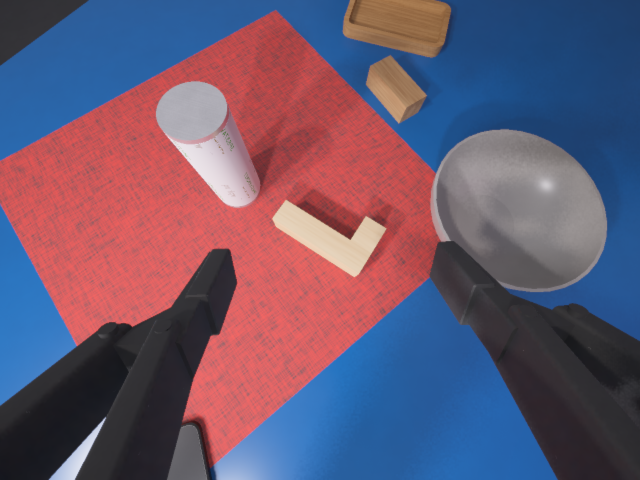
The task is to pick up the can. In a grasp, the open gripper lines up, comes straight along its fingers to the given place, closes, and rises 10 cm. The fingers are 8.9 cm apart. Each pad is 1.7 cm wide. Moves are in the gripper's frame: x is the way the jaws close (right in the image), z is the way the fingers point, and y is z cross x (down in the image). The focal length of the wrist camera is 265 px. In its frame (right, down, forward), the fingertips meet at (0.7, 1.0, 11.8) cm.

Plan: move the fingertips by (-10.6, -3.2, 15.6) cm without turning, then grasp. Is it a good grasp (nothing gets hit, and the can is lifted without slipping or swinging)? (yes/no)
yes

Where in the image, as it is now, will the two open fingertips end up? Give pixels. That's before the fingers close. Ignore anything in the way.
(147, 135) and (249, 133)

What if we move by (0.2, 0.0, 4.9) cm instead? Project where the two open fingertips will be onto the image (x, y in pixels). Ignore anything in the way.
(257, 218) and (403, 213)

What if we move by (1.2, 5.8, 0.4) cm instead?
(275, 344) and (430, 337)

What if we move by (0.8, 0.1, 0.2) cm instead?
(252, 265) and (447, 258)

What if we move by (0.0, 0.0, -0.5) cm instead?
(231, 273) and (437, 266)
